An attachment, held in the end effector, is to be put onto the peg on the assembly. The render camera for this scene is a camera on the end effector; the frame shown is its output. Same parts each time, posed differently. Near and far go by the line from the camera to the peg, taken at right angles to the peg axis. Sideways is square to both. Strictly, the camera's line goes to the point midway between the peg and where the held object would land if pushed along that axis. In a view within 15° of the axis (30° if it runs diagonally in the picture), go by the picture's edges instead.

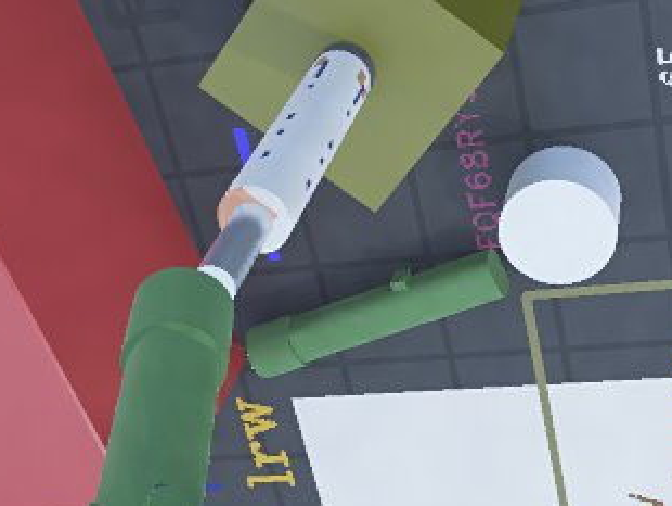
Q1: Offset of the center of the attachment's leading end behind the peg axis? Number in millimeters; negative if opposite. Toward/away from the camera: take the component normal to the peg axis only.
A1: -2.3
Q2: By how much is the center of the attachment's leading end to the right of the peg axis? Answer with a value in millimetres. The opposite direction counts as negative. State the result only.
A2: -1.9
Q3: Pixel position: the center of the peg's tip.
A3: (213, 286)
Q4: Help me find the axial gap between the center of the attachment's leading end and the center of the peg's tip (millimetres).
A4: 10.8

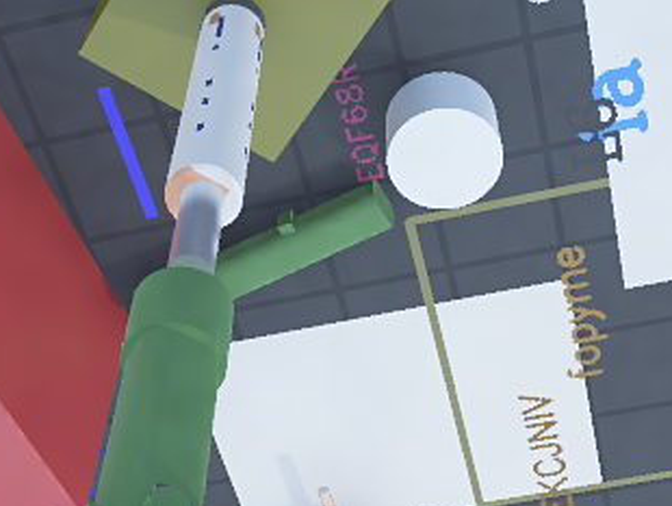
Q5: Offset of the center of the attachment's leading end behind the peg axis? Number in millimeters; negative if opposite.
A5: 0.1
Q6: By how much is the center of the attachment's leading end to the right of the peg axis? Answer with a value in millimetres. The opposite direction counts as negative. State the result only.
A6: 0.0
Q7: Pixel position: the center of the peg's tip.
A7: (189, 274)
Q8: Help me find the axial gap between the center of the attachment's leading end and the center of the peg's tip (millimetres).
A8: 7.7

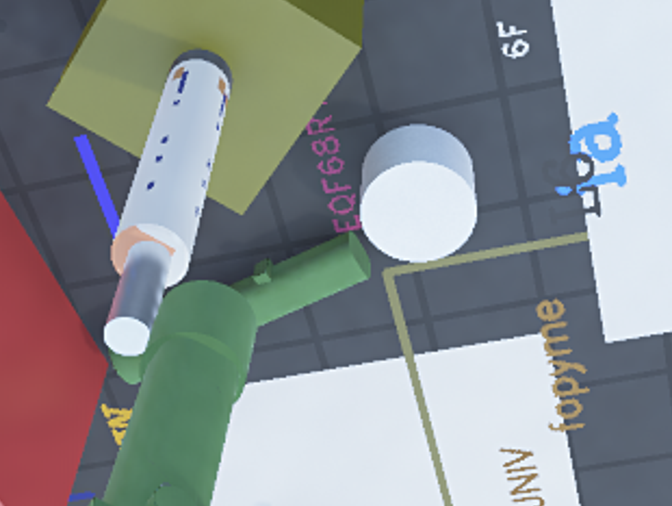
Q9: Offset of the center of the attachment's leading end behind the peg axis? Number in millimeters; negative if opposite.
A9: -7.2
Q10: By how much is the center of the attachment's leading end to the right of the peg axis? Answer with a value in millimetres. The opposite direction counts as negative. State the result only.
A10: 10.4
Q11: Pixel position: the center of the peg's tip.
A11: (127, 336)
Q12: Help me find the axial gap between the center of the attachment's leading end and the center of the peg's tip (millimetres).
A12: 1.8
